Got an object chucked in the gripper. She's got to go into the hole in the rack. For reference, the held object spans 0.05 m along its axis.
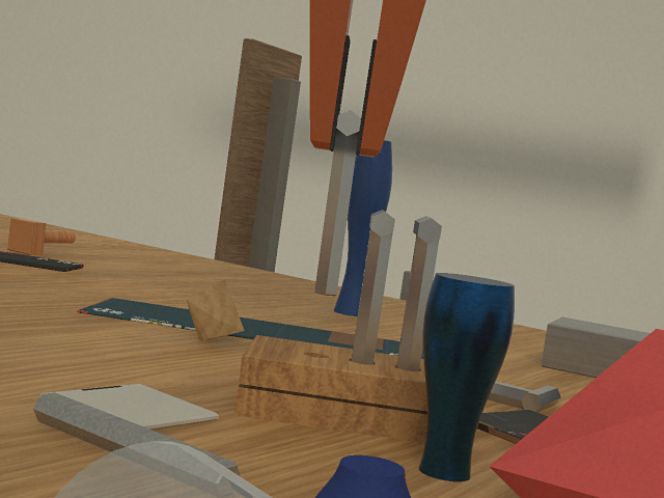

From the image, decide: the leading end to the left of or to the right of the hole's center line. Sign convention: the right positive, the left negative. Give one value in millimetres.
0
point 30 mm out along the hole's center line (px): (332,246)
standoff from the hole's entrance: 17 mm
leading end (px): (325,294)
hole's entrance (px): (316,354)
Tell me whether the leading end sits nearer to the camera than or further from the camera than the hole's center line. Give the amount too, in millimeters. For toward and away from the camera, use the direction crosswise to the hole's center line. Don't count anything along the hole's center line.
0 mm
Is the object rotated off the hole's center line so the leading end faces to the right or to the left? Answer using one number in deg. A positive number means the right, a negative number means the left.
0
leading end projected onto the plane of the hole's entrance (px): (316,354)
